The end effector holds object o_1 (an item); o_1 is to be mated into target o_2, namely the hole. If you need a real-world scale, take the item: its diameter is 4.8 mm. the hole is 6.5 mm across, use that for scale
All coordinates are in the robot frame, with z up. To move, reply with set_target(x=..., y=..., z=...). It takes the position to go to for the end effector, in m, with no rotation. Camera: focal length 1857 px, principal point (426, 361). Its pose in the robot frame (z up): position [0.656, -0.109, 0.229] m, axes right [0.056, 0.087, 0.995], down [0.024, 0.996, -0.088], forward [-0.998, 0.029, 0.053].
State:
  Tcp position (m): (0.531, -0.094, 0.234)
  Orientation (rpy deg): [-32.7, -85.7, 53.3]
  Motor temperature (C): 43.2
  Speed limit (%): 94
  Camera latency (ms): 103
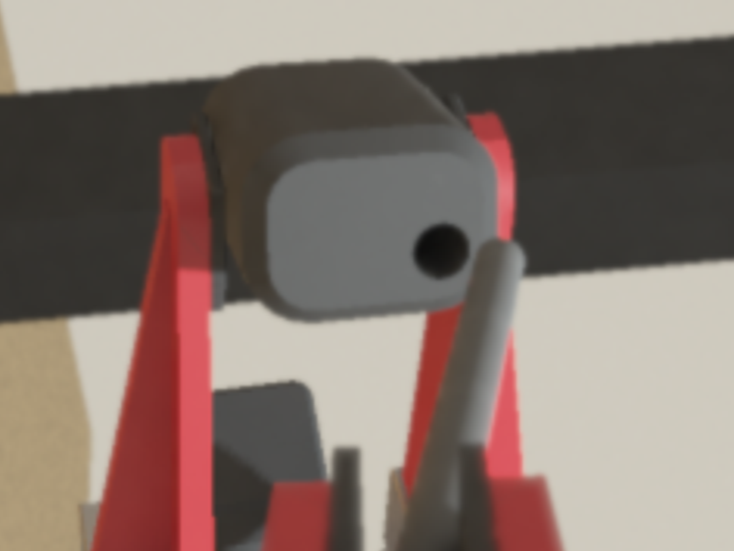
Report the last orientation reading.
[-32.7, -85.7, 53.3]
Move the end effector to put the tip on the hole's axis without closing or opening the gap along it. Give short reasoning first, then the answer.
Now at (0.531, -0.094, 0.234)
Move by (-0.002, 0.006, 0.000)
x: 0.531 - 0.002 = 0.529
y: -0.094 + 0.006 = -0.088
z: 0.234 + 0.000 = 0.234
Final answer: set_target(x=0.529, y=-0.088, z=0.234)
